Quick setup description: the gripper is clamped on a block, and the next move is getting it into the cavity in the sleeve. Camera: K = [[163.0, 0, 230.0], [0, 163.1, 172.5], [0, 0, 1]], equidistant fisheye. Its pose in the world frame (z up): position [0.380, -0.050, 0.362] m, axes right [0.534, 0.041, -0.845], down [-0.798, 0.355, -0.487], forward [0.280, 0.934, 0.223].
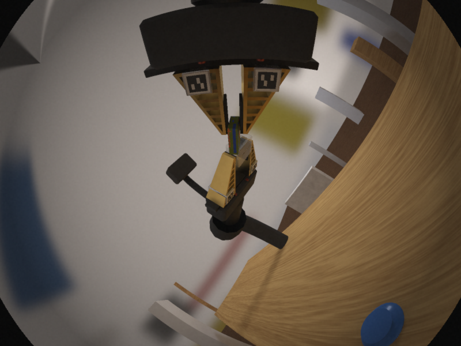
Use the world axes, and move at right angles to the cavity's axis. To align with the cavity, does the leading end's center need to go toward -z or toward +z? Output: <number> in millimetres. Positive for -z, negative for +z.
-10.4

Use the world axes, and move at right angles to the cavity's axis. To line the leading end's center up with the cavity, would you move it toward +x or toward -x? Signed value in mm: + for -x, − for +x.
-24.8

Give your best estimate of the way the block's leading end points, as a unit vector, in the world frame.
[-0.27, 0.95, -0.19]

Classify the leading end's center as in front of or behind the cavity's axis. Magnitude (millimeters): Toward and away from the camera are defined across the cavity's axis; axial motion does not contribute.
27.2 mm in front

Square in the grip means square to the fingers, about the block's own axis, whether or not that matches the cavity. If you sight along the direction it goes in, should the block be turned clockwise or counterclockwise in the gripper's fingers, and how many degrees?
Counterclockwise, 7 degrees

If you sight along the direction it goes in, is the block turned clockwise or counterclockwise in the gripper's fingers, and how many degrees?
Clockwise, 7 degrees

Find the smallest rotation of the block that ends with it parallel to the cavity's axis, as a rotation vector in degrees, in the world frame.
[4, 0, -5]

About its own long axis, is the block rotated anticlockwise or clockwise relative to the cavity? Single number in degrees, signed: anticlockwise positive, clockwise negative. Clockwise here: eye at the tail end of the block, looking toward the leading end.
26
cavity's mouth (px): (239, 140)
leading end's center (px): (235, 147)
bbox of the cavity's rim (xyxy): [230, 133, 247, 148]
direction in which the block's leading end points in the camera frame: [0.06, 0.64, 0.77]
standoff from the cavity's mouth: 17.9 mm
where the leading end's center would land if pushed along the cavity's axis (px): (235, 159)
